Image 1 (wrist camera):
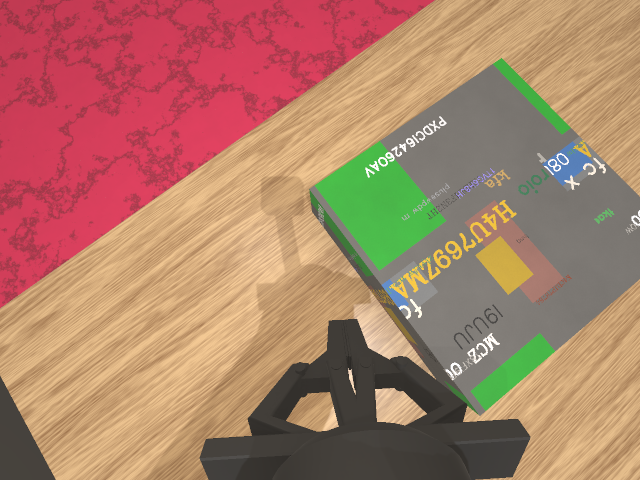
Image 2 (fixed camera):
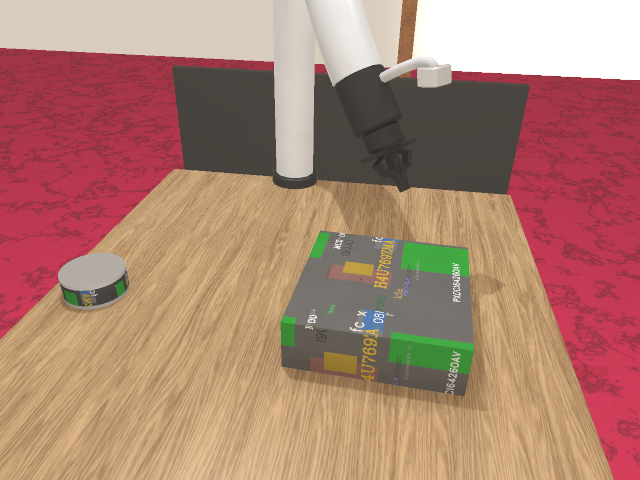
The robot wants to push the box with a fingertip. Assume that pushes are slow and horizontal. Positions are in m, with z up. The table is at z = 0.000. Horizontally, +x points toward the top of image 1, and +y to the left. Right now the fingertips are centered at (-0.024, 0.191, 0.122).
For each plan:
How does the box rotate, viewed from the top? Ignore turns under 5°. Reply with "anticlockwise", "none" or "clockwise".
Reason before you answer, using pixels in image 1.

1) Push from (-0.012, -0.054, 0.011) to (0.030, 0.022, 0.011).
Center of mass: (469, 224)
Path: (591, 295) to (505, 252)
Looking along the push, its line passes 0.001 m right of the center of mass.
That leaves almost no lever to turn it.
Answer: none
